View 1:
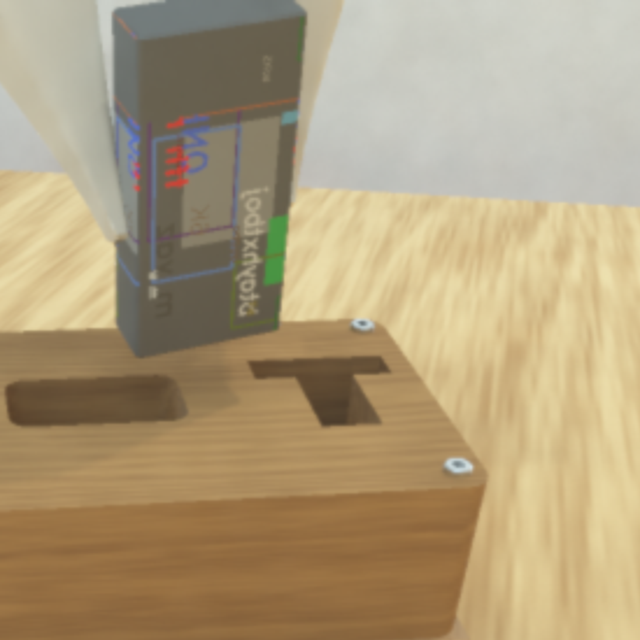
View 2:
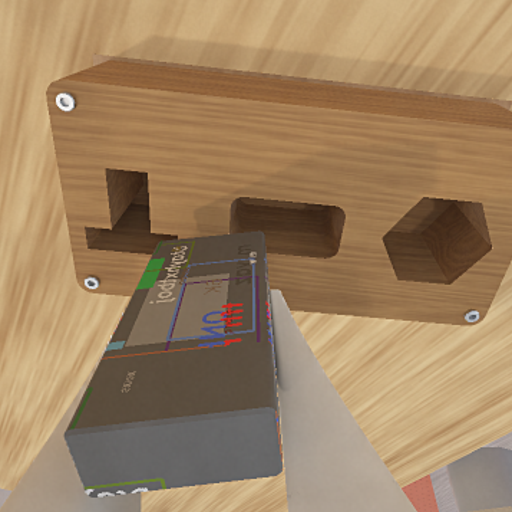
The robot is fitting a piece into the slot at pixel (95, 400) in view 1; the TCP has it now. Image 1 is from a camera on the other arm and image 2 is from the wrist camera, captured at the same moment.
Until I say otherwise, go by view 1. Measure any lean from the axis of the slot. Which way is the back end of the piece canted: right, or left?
It's canted left.
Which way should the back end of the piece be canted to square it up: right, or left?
It should be canted right.
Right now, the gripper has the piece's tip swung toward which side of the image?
Right
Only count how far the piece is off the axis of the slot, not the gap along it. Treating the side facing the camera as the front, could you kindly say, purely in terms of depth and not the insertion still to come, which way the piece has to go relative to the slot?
Toward the front
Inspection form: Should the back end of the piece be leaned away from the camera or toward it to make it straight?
The back end should be leaned 8° away from the camera.
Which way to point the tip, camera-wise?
Toward the camera.
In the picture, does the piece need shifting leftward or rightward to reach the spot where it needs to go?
It needs shifting leftward.
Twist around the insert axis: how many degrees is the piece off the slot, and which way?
11°, counterclockwise
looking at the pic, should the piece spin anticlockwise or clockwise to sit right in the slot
clockwise
